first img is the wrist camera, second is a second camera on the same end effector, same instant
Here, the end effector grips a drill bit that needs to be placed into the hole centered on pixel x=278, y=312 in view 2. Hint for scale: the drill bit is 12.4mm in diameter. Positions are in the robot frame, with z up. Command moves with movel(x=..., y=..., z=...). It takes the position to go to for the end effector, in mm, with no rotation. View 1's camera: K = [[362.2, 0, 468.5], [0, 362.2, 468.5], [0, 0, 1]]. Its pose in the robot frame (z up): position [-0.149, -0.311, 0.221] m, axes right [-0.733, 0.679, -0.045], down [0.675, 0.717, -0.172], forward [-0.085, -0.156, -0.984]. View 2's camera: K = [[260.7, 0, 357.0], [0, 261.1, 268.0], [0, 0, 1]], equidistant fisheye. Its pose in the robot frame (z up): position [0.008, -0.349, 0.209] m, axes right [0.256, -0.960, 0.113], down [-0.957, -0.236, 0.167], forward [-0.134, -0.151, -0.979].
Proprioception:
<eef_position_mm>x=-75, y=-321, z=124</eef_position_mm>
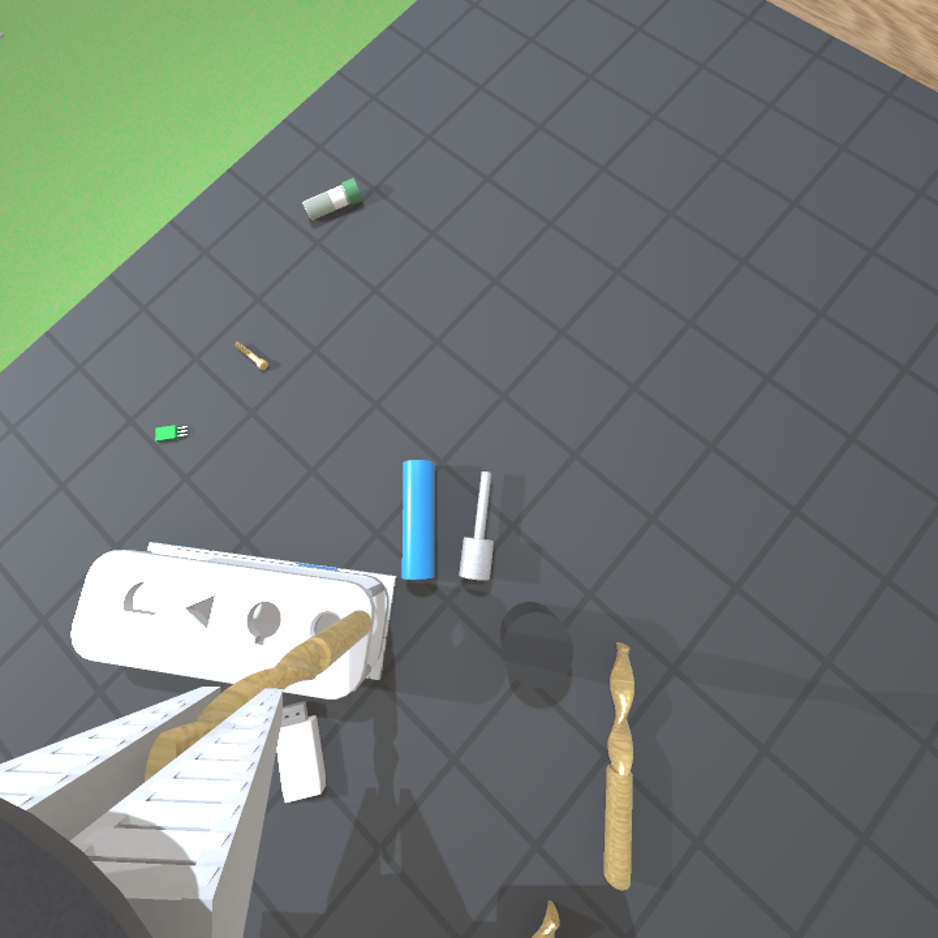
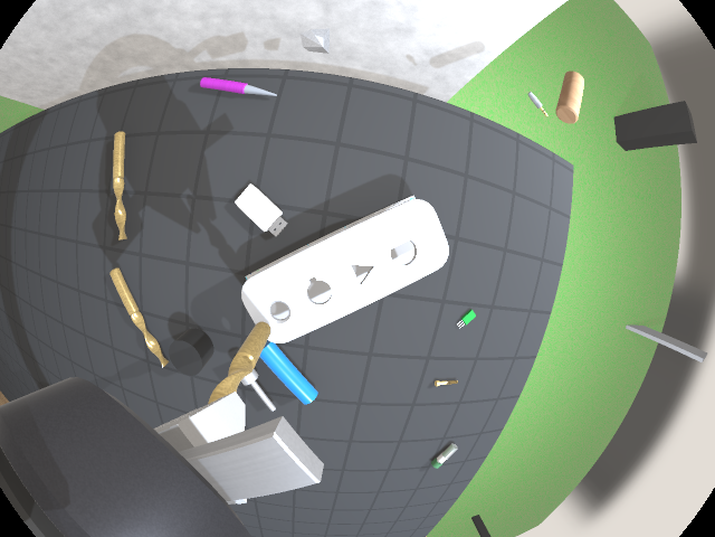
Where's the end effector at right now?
x=-75, y=-321, z=124
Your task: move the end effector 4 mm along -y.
movel(x=-75, y=-325, z=124)
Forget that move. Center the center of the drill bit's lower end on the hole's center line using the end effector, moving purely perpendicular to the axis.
movel(x=-60, y=-330, z=124)
